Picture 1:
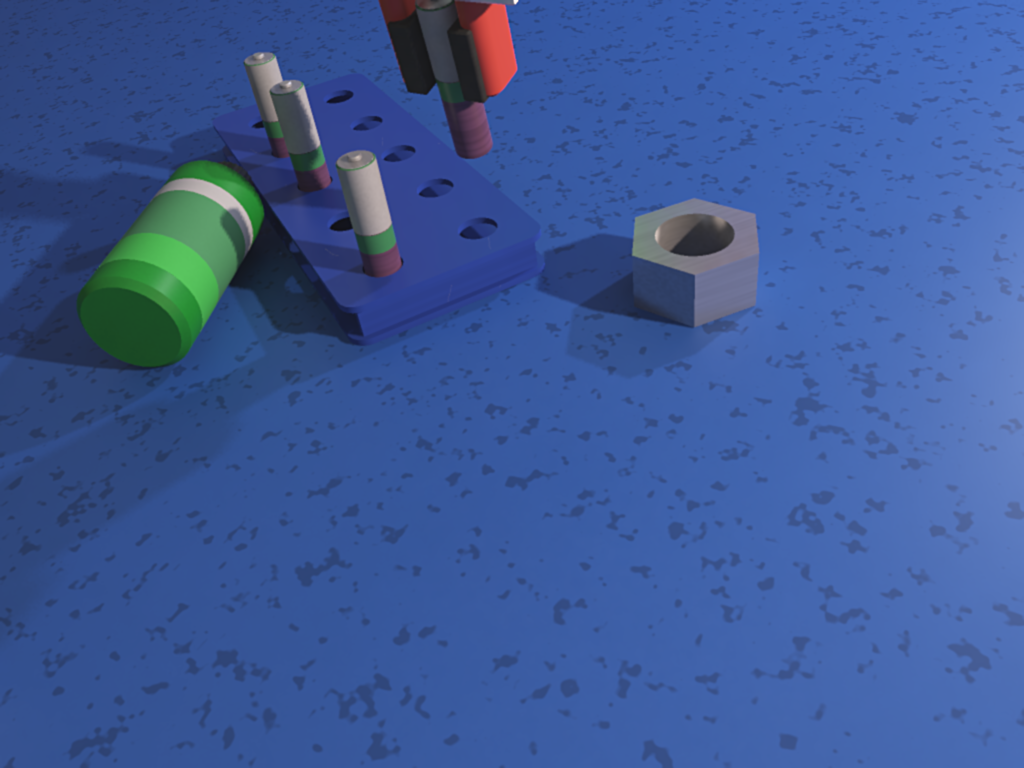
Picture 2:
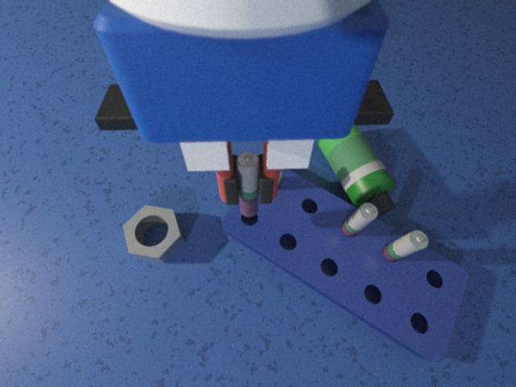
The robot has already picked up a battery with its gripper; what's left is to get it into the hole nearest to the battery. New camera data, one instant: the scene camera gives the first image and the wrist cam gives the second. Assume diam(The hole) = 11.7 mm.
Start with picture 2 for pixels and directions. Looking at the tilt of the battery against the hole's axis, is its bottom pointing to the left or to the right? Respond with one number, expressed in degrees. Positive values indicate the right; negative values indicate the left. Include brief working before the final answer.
Bottom at [249, 209]
30 mm back along its center line: [248, 177]
If it were straight, that would be at [250, 187]
The difference has a component of 3.2 px to the left
At about 2.01 px/mm, that's 3.2 / 2.01 = 1.6 mm
Its top leans asin(1.6 / 30) = 3° that way, so its bottom points to the right
Final answer: 3

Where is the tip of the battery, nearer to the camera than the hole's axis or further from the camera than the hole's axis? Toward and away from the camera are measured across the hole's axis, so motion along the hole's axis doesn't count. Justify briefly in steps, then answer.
Picture 2: bottom at [249, 209], hole at [249, 217]
Picture 1: bottom at [474, 147], hole at [477, 228]
Let g be the gap along the axis, d the offset away from picture 2's camera, and s the offset to the right in picture 2
s ≈ -0.5 mm
In picture 2 it looks 4.5 mm out along the axis: 0.34 g + 0.94 d = 4.5
In picture 1 it looks 21.6 mm out along the axis: 0.86 g - 0.4 d + 0.33 s = 21.6
Solving: g = 23.6 mm, d = -3.7 mm
Final answer: nearer

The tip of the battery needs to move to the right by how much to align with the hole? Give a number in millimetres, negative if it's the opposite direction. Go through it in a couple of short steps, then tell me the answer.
Bottom at [249, 209], hole at [249, 217]
Gap along the axis ≈ 23.6 mm
Pushed straight in, it lands at [248, 223]
Its miss has a component of 0.7 px to the left
Scale that way ≈ 1.5 px/mm
Offset = 0.7 / 1.5 = 0.5 mm
Final answer: 0.5

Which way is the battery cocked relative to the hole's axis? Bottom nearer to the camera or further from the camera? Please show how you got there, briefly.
Bottom at [249, 209]
30 mm back along its center line: [248, 177]
If it were straight, that would be at [250, 187]
The difference has a component of 9.8 px further from the camera
At about 1.79 px/mm, that's 9.8 / 1.79 = 5.5 mm
Its top leans asin(5.5 / 30) = 11° that way, so its bottom points nearer to the camera
Final answer: nearer

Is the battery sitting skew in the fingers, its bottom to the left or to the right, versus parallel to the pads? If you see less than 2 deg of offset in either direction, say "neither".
neither
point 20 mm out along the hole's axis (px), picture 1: [466, 165]
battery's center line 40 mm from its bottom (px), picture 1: [439, 13]
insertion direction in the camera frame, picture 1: [0.12, 0.74, 0.66]
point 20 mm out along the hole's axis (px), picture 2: [250, 206]
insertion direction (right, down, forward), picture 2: [-0.05, 0.42, 0.91]
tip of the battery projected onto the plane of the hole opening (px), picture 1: [486, 221]
